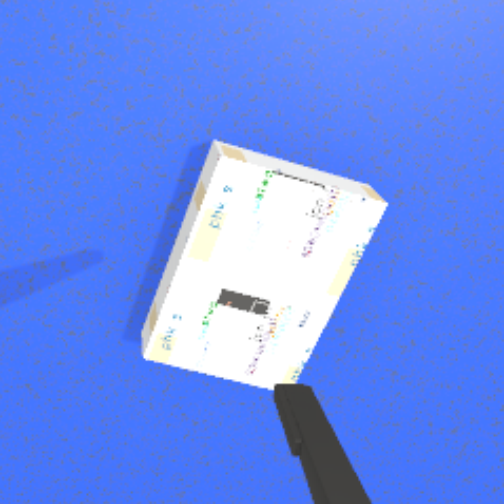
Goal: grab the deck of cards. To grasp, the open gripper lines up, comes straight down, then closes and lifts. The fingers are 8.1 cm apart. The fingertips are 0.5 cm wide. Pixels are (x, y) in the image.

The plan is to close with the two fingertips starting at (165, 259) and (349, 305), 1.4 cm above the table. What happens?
It's held firmly, and lifts cleanly.
